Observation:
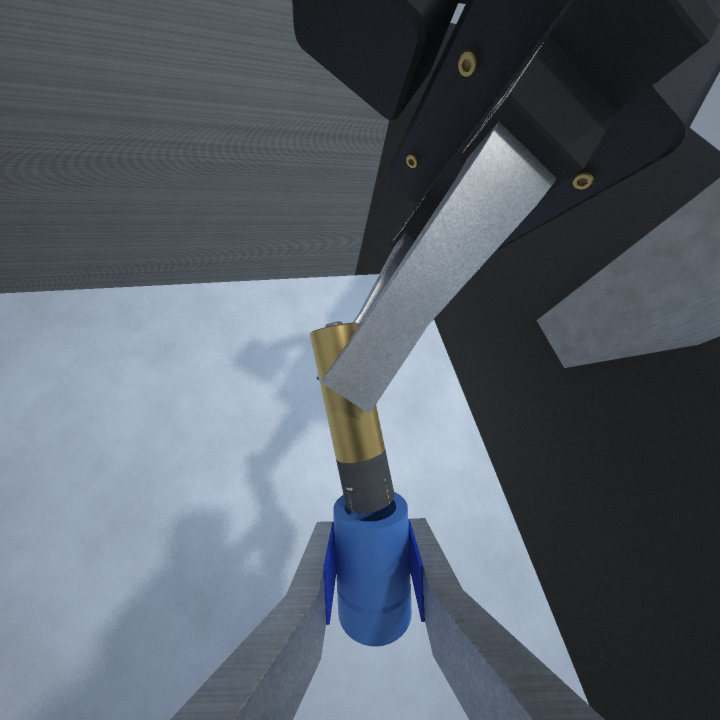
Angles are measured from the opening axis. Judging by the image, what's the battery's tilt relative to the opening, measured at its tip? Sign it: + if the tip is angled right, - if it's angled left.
9°
